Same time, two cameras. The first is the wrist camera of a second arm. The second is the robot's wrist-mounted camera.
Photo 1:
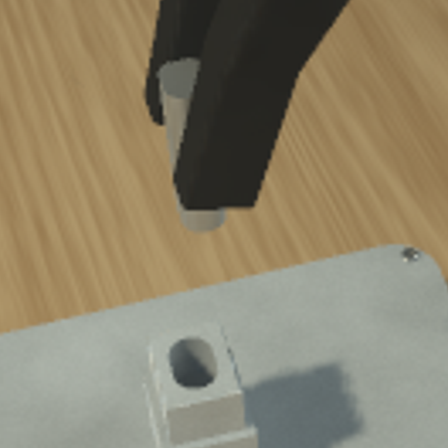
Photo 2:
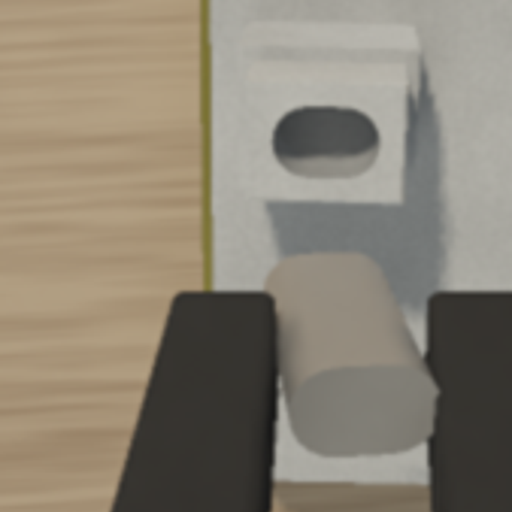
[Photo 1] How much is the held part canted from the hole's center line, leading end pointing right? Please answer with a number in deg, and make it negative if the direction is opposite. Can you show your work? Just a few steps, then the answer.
Leading end at (201, 211)
20 mm back along its center line: (189, 119)
If it were straight, that would be at (191, 129)
The difference has a component of 1.2 px left
At about 5.76 px/mm, that's 1.2 / 5.76 = 0.2 mm
Its back end leans asin(0.2 / 20) = 1° that way, so its leading end points right
Final answer: 1
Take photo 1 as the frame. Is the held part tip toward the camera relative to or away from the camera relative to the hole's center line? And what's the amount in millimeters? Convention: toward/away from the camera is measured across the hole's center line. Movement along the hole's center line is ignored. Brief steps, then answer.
Photo 1: leading end at (201, 211), hole at (193, 362)
Photo 2: leading end at (325, 291), hole at (326, 142)
Let g be the gap along the axis, d the offset away from photo 1's camera, and s the offset to the right in photo 1
s ≈ 5.2 mm
In photo 1 it looks 27.4 mm out along the axis: 0.64 g + 0.77 d - 0.01 s = 27.4
In photo 2 it looks 1.0 mm across the axis (right is positive): 1.0 d - 0.07 s = 1.0
Solving: g = 41.3 mm, d = 1.4 mm
Final answer: Away, 1.4 mm
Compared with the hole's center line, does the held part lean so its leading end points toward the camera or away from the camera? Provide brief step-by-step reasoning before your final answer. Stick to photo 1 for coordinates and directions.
Leading end at (201, 211)
20 mm back along its center line: (189, 119)
If it were straight, that would be at (191, 129)
The difference has a component of 10.3 px away from the camera
At about 3.9 px/mm, that's 10.3 / 3.9 = 2.6 mm
Its back end leans asin(2.6 / 20) = 7° that way, so its leading end points toward the camera
Final answer: Toward
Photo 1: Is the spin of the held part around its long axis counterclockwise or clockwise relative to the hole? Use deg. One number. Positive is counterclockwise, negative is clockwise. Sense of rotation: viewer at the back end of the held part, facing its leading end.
2
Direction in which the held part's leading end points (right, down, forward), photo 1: [0.16, 0.67, 0.73]
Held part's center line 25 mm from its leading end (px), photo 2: (359, 394)
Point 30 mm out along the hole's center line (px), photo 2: (321, 208)
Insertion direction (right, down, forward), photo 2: [0.00, -0.34, 0.94]
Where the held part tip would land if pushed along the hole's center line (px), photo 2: (331, 183)
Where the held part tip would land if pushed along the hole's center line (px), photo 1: (217, 354)
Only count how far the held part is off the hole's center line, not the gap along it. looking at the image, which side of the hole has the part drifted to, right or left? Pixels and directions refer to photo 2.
right
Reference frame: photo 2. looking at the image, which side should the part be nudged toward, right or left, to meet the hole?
left
